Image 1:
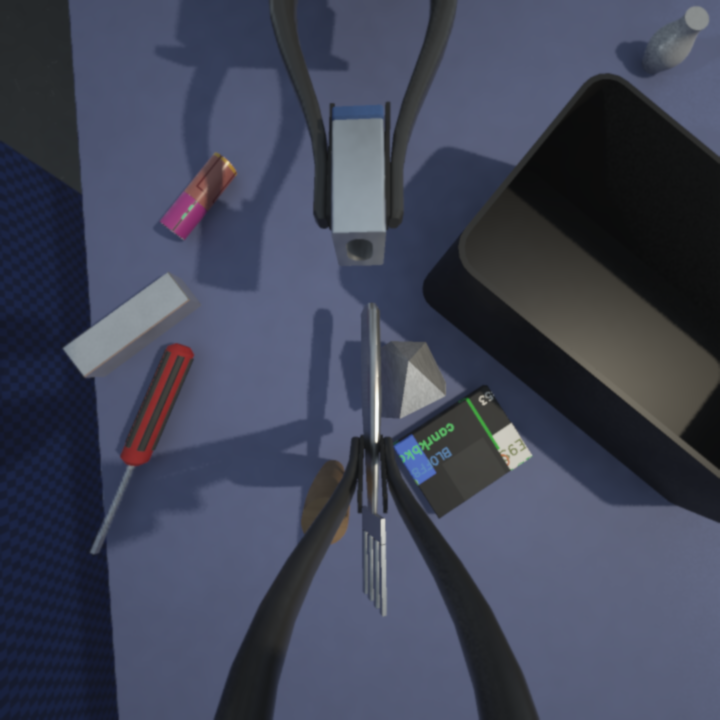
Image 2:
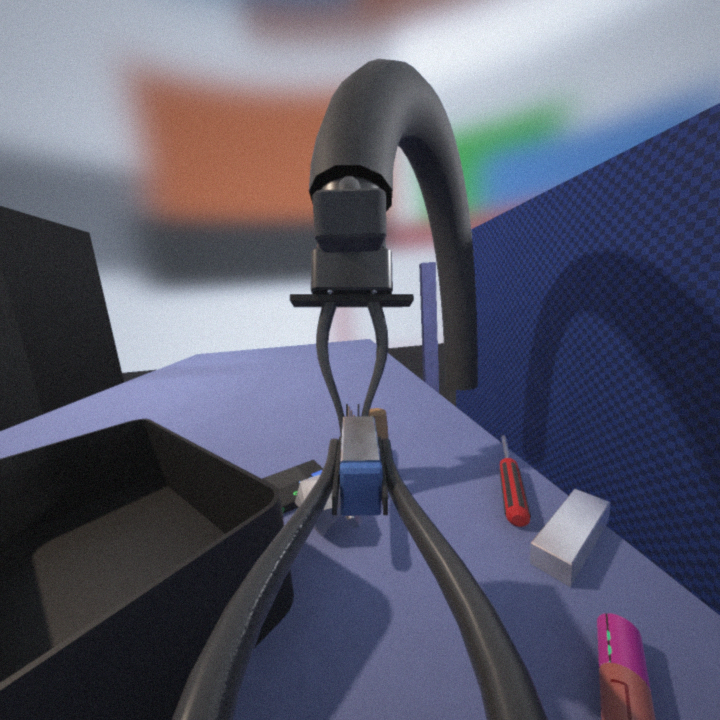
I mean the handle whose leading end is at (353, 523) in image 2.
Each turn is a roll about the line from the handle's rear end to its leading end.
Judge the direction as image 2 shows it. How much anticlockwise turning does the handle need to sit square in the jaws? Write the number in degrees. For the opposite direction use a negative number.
-28.1

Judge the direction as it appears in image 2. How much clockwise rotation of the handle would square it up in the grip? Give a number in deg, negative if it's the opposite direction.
28.1

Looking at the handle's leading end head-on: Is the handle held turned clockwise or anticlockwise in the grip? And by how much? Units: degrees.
28.1° anticlockwise
